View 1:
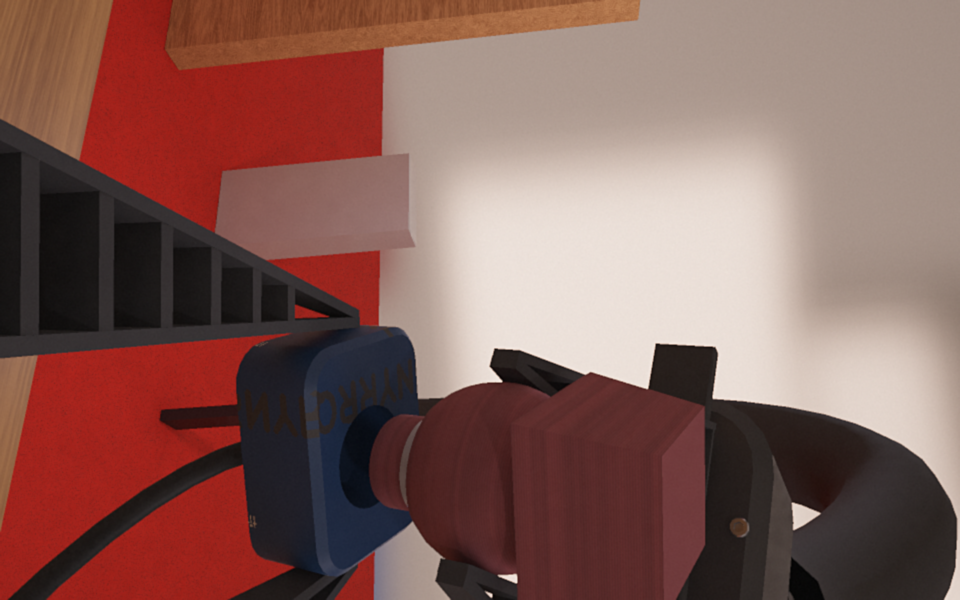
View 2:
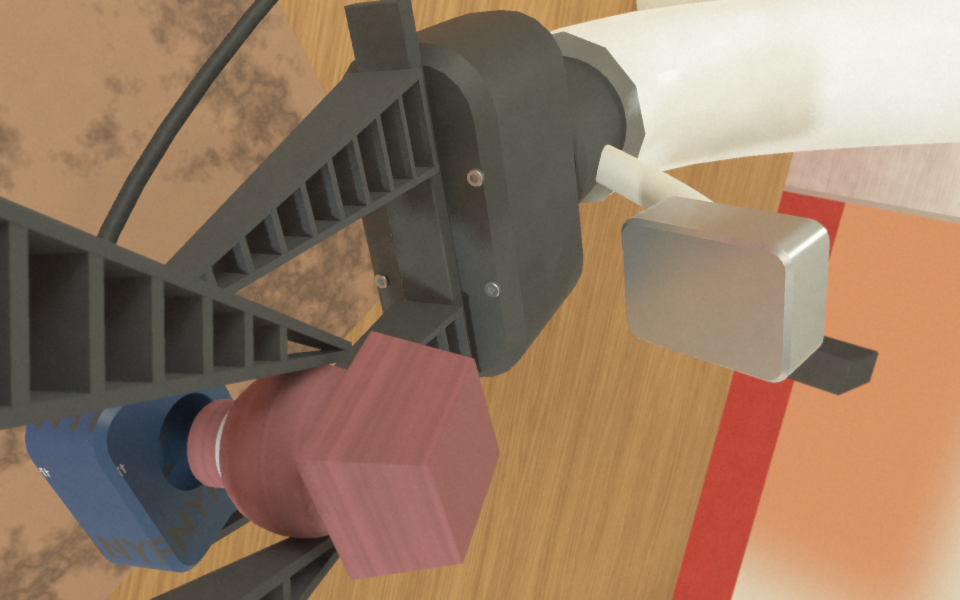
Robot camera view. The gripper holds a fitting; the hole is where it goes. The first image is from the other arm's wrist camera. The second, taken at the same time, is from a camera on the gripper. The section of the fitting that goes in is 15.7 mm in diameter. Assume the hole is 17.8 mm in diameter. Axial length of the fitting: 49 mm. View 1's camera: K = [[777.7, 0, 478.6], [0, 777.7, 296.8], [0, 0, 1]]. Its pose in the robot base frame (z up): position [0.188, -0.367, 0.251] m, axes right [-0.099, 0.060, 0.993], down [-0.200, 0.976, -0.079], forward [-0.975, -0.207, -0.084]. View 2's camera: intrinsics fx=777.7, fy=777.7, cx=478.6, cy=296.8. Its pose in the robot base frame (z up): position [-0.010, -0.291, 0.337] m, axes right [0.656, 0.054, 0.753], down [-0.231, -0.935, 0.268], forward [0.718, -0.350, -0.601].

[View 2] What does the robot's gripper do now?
It's lined up and straight, so push it straight in.
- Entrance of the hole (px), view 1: (371, 456)
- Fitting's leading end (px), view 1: (395, 460)
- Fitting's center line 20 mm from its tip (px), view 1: (500, 476)
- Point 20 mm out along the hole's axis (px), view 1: (472, 471)
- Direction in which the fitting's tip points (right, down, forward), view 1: [-0.88, -0.03, 0.48]
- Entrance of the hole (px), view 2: (193, 441)
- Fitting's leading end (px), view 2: (215, 442)
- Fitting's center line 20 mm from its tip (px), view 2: (310, 448)
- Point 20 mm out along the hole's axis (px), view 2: (285, 447)
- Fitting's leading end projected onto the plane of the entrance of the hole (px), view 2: (193, 441)
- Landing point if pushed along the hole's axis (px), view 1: (371, 456)
